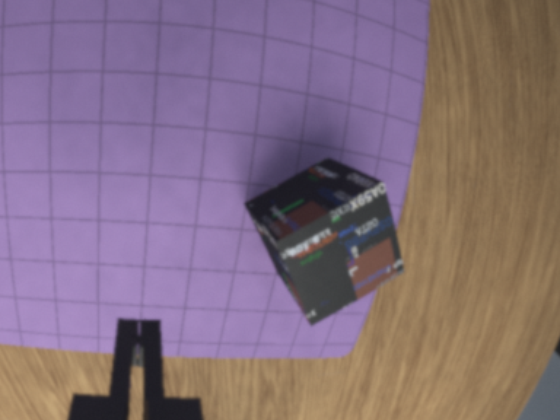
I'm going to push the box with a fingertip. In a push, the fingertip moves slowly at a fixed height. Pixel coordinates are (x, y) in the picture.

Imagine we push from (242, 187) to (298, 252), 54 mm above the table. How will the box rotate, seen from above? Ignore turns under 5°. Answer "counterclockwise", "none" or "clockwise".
counterclockwise
